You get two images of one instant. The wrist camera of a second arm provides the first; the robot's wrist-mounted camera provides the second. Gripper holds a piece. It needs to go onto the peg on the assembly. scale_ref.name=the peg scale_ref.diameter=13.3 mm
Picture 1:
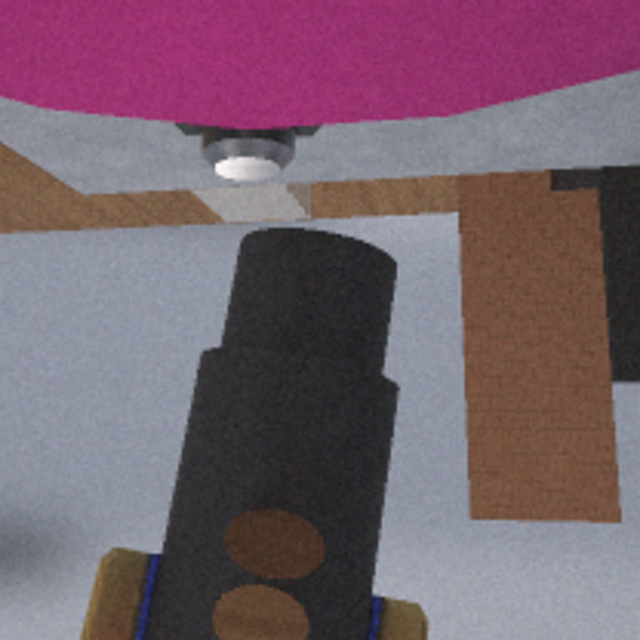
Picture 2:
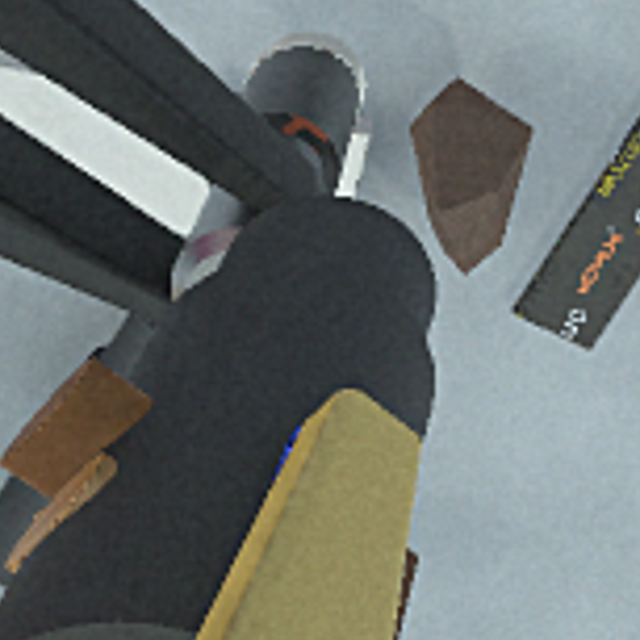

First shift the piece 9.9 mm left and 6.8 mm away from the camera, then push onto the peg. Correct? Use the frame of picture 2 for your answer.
No. Swing the piece's back end 4° right and 8° toward the camera, pivoting on its leading end. Then make that move, and slide it straight on.
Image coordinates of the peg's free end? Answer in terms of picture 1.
(247, 169)
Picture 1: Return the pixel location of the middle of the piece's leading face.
(318, 254)
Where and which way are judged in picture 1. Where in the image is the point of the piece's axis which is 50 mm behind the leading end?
(257, 622)
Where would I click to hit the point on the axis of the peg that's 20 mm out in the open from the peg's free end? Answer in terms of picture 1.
(245, 307)
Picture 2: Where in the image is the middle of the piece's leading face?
(328, 290)
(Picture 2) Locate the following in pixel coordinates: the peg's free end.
(230, 290)
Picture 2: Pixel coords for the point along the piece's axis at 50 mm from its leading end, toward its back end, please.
(194, 614)
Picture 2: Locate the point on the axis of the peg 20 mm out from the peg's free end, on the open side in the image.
(200, 370)
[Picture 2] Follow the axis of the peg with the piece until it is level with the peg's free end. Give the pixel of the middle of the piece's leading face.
(337, 252)
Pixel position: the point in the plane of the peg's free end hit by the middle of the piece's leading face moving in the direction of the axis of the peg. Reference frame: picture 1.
(318, 185)
